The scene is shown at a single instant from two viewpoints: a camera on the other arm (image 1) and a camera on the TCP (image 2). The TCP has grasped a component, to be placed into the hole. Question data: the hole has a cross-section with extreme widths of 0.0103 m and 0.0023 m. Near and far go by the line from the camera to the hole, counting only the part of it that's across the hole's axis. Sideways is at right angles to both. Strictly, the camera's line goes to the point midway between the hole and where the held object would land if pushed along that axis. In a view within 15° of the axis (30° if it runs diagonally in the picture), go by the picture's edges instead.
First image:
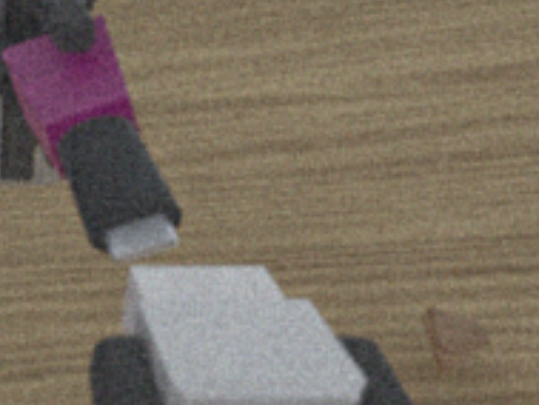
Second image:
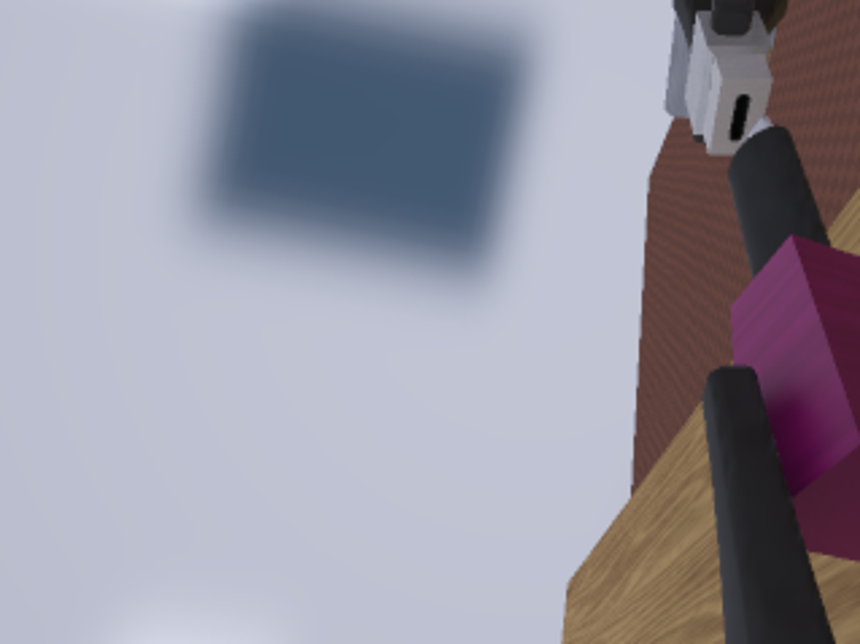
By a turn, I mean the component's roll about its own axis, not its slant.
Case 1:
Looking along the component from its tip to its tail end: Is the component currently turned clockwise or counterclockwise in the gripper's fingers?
Counterclockwise
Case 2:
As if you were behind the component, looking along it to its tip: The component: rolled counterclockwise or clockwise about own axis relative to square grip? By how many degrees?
Clockwise, 20°
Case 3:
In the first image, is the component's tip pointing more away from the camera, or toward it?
Toward
